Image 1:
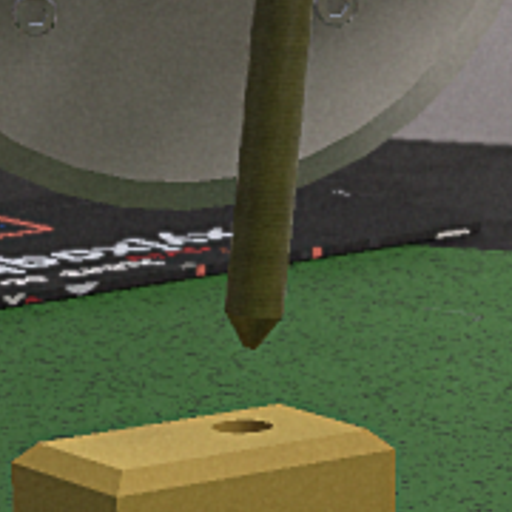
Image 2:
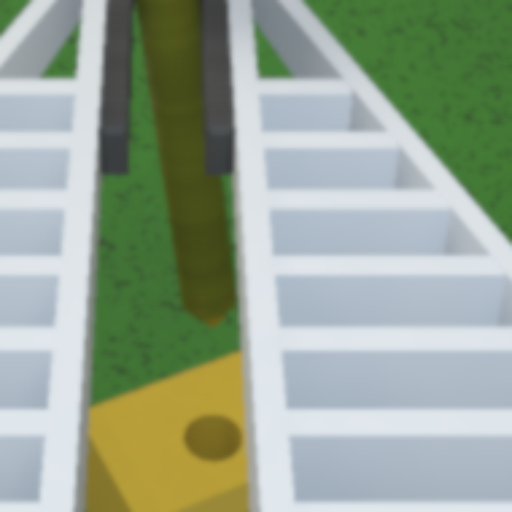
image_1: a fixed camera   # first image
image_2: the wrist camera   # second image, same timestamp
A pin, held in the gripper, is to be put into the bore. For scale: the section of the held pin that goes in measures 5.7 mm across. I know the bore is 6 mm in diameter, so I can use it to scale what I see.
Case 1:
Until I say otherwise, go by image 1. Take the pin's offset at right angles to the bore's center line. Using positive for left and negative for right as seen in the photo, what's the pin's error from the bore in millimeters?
-1 mm
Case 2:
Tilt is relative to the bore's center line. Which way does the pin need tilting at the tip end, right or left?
Right
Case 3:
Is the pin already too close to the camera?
Yes
